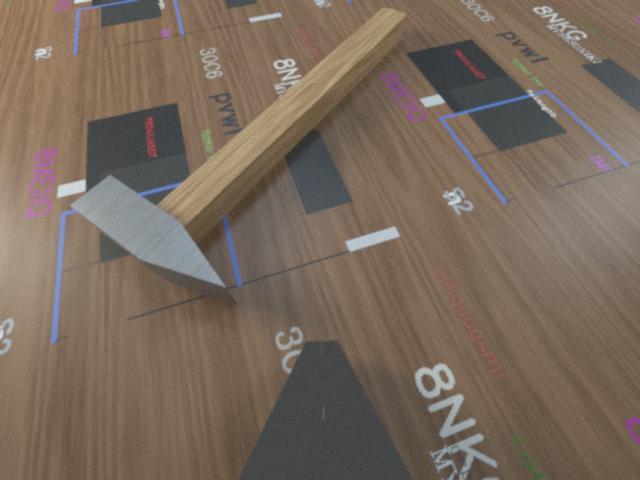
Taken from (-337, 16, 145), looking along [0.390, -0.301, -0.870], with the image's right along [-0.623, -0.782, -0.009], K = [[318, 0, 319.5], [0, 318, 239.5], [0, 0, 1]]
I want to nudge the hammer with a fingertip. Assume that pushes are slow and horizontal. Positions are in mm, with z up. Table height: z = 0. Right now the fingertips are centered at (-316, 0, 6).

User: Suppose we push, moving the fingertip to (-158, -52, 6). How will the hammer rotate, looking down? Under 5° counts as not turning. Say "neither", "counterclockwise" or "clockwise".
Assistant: counterclockwise

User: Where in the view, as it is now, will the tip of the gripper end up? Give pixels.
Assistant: (233, 105)

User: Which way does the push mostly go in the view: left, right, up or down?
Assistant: up

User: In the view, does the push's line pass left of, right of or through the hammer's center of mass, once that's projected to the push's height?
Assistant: Right of it
